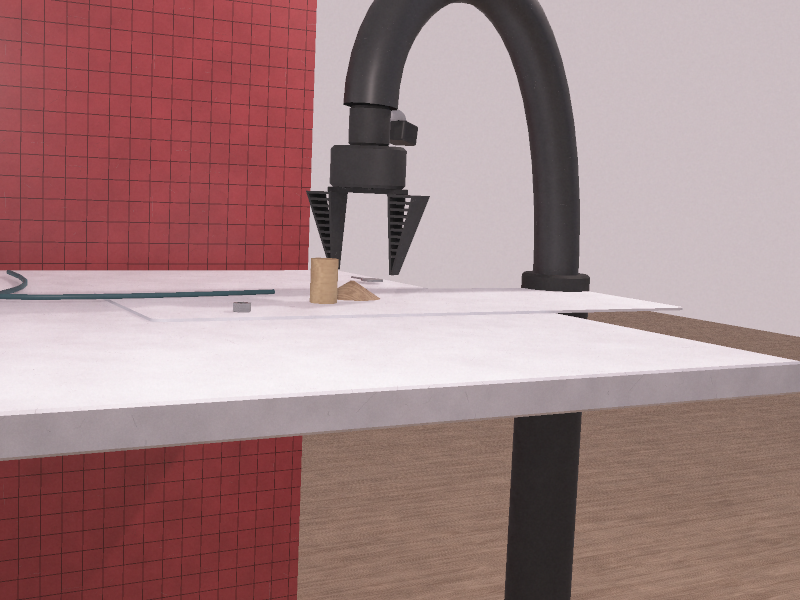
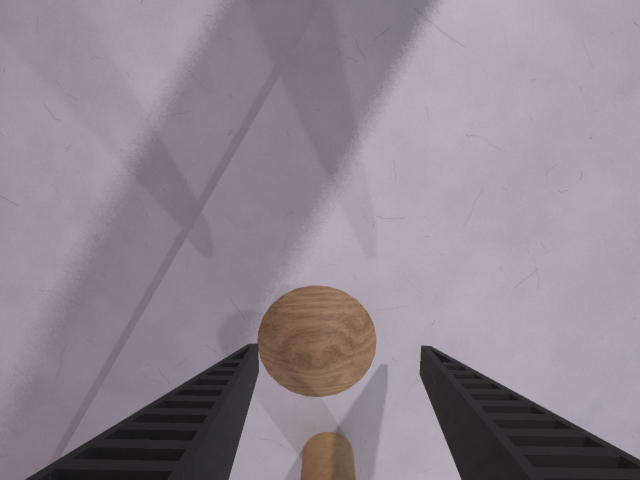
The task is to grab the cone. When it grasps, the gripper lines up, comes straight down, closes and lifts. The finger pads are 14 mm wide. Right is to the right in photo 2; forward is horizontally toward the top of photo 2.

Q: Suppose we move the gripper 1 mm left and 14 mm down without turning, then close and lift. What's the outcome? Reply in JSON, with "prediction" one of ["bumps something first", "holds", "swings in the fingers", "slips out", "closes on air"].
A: {"prediction": "slips out"}
